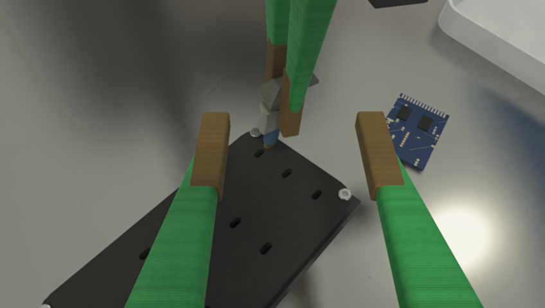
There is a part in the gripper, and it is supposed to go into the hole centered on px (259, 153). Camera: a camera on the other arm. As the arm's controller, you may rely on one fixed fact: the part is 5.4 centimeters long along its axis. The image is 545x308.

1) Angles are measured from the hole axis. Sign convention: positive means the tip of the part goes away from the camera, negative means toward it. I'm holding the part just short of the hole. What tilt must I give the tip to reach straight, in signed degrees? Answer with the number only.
-8

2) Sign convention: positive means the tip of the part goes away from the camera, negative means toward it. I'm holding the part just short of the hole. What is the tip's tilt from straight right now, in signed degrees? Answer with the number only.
8

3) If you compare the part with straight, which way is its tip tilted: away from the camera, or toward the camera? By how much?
Away from the camera, 8 degrees

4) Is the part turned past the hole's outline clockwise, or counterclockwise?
clockwise

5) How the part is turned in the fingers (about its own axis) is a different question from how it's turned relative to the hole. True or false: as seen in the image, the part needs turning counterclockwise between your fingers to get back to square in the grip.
False

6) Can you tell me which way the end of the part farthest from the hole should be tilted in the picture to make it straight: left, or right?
Left

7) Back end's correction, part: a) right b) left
b

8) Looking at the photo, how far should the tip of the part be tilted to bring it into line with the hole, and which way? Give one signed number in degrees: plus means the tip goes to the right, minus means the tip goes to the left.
7°

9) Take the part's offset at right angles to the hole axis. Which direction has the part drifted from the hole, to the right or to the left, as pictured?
It has drifted to the right.

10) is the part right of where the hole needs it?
yes

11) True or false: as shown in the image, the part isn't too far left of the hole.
True

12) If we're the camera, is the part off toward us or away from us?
away from us
